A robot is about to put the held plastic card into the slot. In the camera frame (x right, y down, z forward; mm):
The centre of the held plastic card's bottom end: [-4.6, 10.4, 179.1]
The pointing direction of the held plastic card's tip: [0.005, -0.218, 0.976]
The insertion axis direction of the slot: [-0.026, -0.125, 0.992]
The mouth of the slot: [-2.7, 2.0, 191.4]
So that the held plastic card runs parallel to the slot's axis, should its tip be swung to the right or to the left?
Left
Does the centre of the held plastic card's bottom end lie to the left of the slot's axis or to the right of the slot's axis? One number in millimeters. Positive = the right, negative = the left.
-2.3
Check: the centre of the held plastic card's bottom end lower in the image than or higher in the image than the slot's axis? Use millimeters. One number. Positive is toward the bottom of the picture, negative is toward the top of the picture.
6.8
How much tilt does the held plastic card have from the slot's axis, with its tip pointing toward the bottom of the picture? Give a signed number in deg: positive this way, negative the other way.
-5
